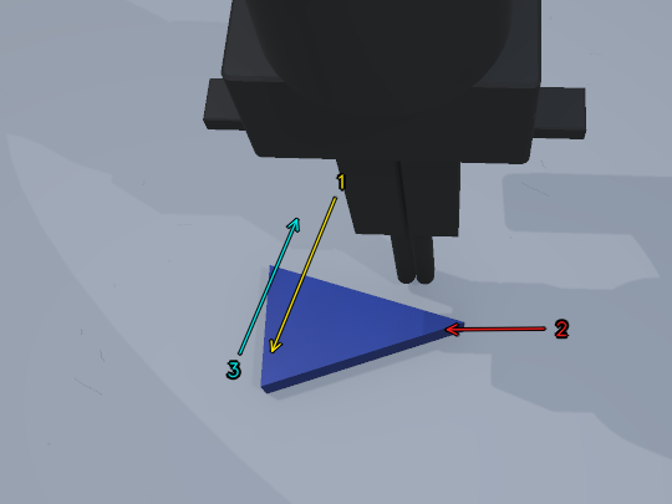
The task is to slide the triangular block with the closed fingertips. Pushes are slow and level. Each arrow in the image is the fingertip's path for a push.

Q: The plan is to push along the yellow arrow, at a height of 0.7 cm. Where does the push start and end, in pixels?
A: From (335, 198) to (272, 351)

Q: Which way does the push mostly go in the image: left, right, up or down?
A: down

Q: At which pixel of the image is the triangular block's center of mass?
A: (333, 328)

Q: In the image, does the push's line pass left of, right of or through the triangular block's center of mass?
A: Left of it

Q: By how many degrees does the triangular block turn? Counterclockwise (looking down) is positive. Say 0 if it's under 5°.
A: 52
